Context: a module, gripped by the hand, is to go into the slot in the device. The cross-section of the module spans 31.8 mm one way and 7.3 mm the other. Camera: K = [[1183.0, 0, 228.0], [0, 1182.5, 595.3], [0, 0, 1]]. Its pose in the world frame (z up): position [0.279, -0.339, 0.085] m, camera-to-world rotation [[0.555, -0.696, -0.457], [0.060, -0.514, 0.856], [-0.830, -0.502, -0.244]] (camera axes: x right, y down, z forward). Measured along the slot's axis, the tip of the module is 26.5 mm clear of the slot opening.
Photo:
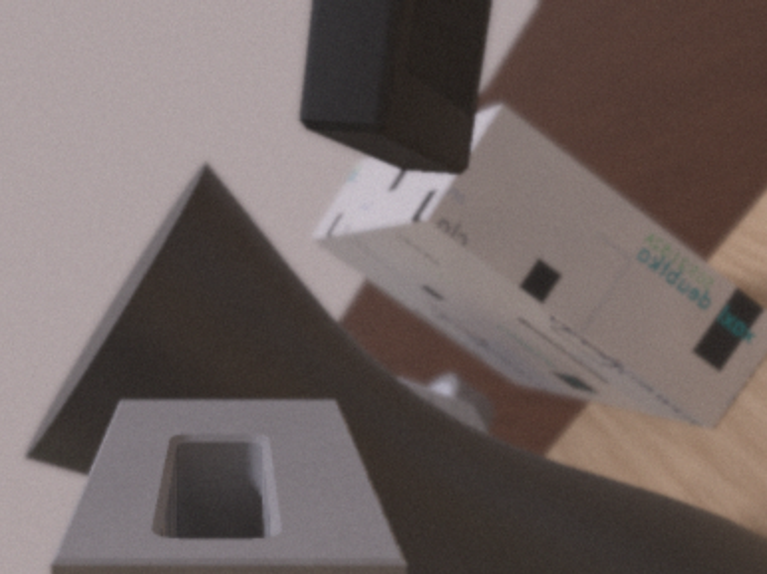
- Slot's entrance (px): [218, 478]
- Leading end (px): [392, 155]
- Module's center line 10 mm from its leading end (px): [408, 31]
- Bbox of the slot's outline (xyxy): [159, 435, 273, 535]
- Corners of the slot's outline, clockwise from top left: [177, 435], [261, 435], [273, 535], [159, 535]
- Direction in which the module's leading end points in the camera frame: [-0.10, 0.96, 0.27]
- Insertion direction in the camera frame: [0.00, 0.93, 0.35]
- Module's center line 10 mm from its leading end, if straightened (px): [398, 29]
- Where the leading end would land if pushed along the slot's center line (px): [378, 449]

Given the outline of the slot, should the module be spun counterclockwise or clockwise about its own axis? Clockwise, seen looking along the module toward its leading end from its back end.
Counterclockwise

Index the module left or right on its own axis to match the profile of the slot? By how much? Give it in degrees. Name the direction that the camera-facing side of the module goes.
22.9° right

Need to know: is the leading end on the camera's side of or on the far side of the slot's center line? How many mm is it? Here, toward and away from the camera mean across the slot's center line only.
11.3 mm to the far side

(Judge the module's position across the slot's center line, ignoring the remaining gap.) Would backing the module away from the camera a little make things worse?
Yes

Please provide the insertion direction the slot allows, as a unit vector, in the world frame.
[-0.81, -0.18, -0.56]

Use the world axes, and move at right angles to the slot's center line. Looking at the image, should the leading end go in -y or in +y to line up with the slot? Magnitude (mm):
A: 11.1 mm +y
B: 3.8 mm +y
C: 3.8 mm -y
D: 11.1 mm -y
D

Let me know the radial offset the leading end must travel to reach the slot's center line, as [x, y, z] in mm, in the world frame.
[-6.6, -11.1, 13.2]

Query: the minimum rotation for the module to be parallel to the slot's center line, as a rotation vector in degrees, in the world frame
[4, -5, -4]

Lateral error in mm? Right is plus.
14.6 mm

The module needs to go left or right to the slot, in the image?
Left

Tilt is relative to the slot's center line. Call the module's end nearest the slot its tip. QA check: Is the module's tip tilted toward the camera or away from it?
The tip is tilted 5.1° toward the camera.
